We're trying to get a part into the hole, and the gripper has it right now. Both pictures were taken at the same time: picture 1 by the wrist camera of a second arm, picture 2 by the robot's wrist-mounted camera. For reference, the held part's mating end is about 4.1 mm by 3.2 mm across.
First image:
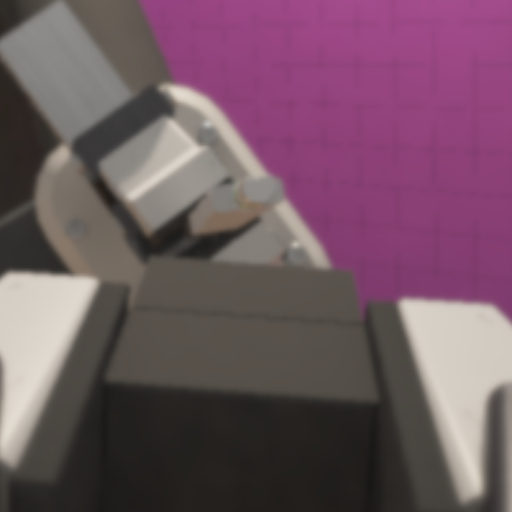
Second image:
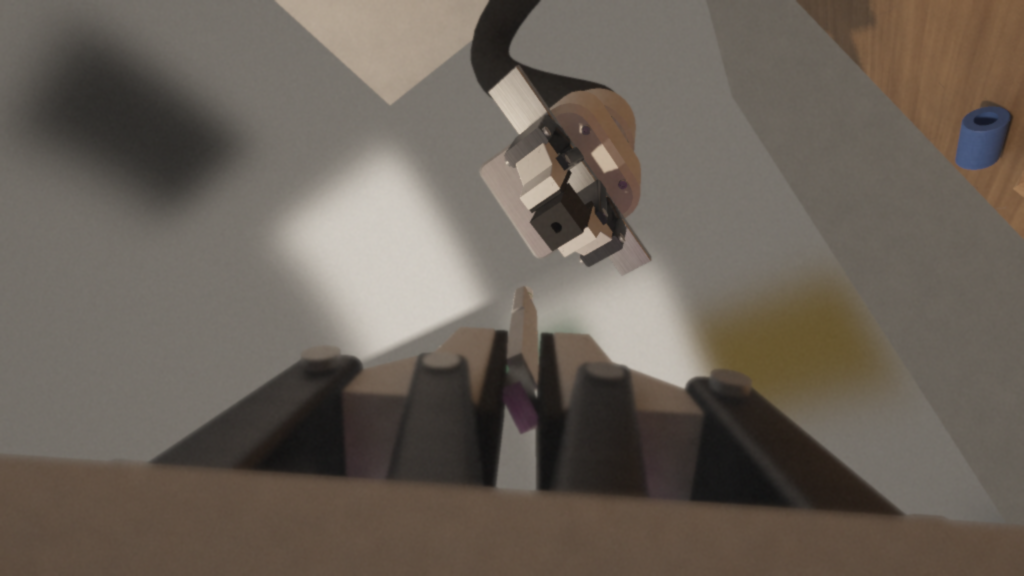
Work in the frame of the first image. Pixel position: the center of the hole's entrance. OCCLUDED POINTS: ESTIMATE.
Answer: [245, 357]

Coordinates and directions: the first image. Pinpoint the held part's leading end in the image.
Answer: [258, 186]

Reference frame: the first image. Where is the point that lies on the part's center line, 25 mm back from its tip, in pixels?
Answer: [235, 204]

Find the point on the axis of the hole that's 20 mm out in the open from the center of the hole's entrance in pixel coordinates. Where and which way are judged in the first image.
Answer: [251, 276]

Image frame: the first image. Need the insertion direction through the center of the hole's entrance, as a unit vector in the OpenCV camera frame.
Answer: [-0.08, 0.23, -0.97]

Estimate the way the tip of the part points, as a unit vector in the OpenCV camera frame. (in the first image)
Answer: [0.06, -0.11, -0.99]

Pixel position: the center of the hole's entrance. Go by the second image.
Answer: [556, 227]

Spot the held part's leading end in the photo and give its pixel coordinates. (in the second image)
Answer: [526, 292]

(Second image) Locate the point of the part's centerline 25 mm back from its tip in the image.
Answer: [525, 316]

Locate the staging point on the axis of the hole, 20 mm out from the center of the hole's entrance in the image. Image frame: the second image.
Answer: [547, 249]

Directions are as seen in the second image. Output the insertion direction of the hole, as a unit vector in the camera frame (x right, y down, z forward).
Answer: [0.24, -0.52, 0.82]

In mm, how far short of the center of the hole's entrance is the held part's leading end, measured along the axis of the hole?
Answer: 48.4 mm

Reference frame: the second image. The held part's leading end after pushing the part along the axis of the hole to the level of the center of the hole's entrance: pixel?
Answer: [552, 230]

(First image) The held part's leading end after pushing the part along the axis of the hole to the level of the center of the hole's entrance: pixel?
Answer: [246, 334]

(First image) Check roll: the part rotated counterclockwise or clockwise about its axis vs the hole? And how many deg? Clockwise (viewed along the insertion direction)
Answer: Clockwise, 12 degrees

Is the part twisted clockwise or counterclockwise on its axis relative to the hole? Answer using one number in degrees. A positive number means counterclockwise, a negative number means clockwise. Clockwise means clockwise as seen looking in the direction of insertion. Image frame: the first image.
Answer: -12

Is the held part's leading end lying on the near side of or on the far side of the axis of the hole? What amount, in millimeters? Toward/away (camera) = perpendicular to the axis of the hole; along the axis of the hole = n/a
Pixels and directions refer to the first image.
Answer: Near side, 1.9 mm

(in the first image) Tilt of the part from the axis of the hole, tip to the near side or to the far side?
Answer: Near side

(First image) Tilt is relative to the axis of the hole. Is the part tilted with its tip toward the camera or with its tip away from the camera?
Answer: It's tilted 21° with its tip toward the camera.

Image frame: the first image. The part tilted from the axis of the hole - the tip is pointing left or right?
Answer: Right

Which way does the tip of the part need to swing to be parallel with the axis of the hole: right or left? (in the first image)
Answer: Left
